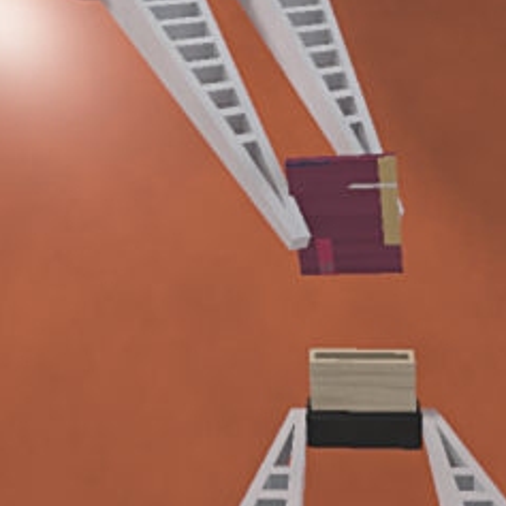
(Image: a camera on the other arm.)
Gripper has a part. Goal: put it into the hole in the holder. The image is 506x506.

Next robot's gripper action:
Swing the part's rear end 3.3° right and 15.8° away from the camera, pivoting on its leading end. Roll it 2.5° counterclockwise, as seen from its rear end. Shift the part 1.8 mm right and 14.3 mm away from the camera. Then push it straight in.

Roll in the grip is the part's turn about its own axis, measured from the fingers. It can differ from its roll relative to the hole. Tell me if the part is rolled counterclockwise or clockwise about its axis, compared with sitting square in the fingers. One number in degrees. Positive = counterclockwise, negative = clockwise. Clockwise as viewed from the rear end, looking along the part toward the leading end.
-29.5

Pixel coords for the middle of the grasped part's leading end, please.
(351, 271)

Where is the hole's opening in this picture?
(361, 355)

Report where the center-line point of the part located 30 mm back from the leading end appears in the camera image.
(340, 165)

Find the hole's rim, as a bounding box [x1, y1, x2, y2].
[314, 352, 409, 359]

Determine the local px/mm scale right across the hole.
3.8

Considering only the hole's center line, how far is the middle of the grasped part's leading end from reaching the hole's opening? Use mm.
31.0 mm

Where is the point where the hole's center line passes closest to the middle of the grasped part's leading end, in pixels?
(358, 245)

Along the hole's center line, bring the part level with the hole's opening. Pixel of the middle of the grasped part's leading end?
(355, 391)

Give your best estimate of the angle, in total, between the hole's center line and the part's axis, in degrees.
16.1°
